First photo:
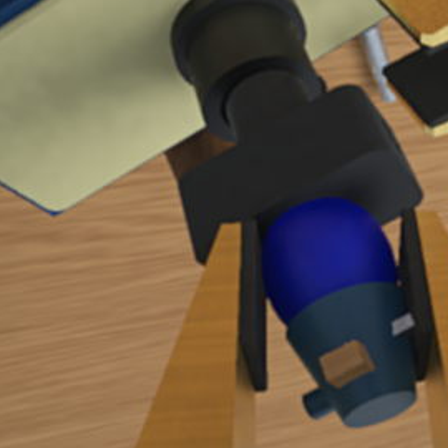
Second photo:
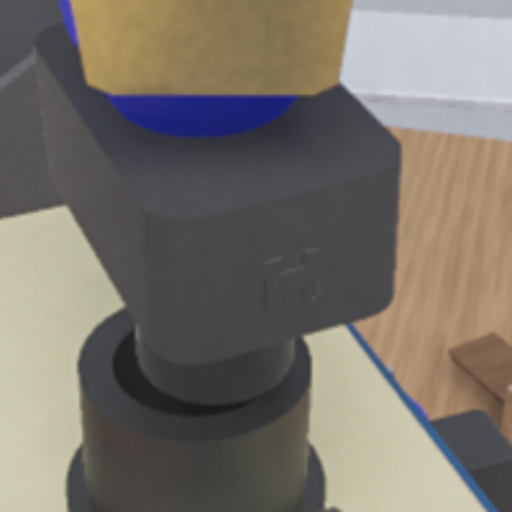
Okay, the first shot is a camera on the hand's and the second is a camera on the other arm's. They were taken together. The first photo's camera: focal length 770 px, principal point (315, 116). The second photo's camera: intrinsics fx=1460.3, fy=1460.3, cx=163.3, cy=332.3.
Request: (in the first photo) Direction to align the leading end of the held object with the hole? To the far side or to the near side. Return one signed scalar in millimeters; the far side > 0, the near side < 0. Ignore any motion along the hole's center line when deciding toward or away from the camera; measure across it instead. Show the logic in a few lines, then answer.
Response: The first photo: tip at (265, 98), hole at (262, 102)
The second photo: tip at (216, 355), hole at (194, 361)
Let g be the gap along the axis, d the offset away from the first photo's camera, and s the offset to the right in the first photo
s ≈ 0.8 mm
In the first photo it looks -0.4 mm out along the axis: 0.74 g + 0.67 d = -0.4
In the second photo it looks 2.0 mm across the axis (right is positive): -1.0 d + 0.09 s = 2.0
Solving: g = 1.2 mm, d = -1.9 mm
=> 1.9

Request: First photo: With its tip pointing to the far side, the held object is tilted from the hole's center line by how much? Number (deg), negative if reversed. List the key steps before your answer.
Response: Tip at (265, 98)
50 mm back along its center line: (363, 363)
If it were straight, that would be at (363, 358)
The difference has a component of 5.2 px to the far side
At about 2.97 px/mm, that's 5.2 / 2.97 = 1.8 mm
Its back end leans asin(1.8 / 50) = 2° that way, so its tip points to the near side
=> -2
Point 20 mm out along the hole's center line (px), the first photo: (294, 188)
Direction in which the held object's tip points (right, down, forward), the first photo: [-0.30, -0.73, 0.61]
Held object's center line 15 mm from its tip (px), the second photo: (210, 219)
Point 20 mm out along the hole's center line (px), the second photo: (193, 177)
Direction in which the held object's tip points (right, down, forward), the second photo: [0.05, 0.78, 0.62]
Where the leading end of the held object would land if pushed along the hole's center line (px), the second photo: (216, 365)
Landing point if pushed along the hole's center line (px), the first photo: (263, 93)

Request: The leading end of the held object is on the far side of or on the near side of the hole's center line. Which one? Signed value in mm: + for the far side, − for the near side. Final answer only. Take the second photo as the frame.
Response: -0.6

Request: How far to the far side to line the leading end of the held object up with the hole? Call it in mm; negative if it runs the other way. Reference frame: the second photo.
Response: 0.6

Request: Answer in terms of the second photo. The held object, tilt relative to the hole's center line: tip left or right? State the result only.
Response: Right

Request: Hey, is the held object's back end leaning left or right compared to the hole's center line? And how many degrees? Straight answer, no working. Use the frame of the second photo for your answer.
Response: Left, 2 deg
